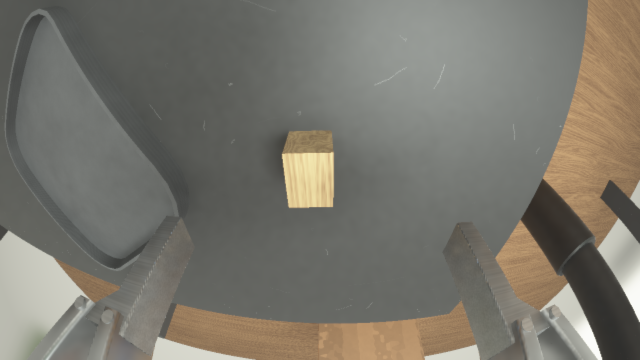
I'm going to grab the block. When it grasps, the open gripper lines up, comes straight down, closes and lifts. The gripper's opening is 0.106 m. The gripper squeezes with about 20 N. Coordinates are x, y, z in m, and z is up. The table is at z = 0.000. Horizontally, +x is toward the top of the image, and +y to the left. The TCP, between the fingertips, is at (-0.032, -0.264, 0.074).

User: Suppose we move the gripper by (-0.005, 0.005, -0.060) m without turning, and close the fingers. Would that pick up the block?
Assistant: Yes.

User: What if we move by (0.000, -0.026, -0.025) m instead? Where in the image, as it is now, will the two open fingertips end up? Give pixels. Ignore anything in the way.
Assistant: (259, 197) and (473, 199)

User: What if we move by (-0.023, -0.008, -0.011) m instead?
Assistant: (227, 251) and (439, 252)
